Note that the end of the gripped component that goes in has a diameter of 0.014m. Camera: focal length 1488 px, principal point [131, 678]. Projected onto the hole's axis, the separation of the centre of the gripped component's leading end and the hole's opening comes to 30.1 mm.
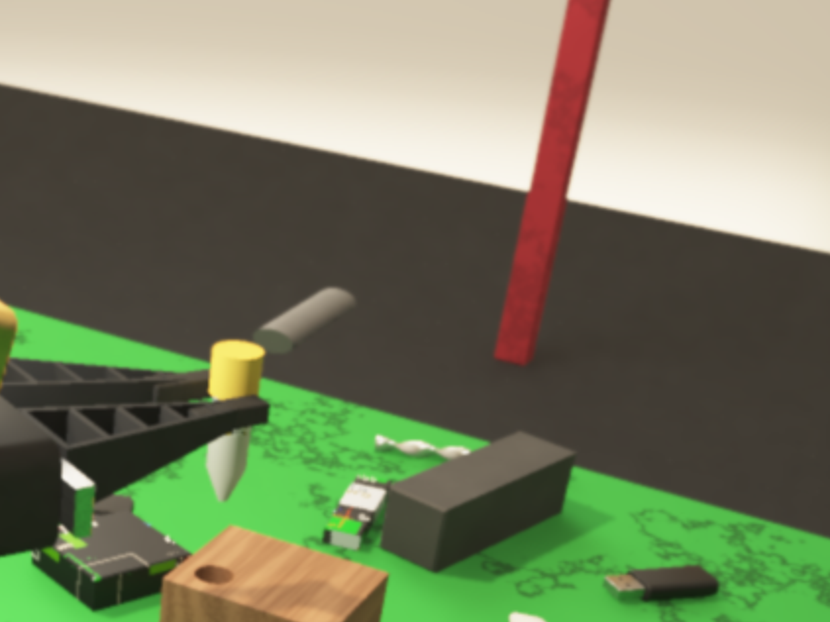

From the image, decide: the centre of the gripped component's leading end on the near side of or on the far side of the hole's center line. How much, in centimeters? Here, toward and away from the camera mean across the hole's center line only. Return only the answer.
near side, 0.02 cm
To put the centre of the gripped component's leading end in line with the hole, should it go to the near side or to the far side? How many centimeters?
far side, 0.02 cm
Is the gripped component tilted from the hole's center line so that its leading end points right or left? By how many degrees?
0°
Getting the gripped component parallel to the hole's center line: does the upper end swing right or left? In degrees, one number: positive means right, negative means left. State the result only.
0
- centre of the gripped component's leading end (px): [222, 499]
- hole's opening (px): [214, 574]
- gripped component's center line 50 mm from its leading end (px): [237, 363]
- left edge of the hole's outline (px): [194, 572]
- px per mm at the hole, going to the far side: 1.3
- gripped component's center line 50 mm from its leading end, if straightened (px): [238, 363]
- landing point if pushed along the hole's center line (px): [214, 575]
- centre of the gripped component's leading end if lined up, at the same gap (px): [222, 499]
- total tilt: 0°
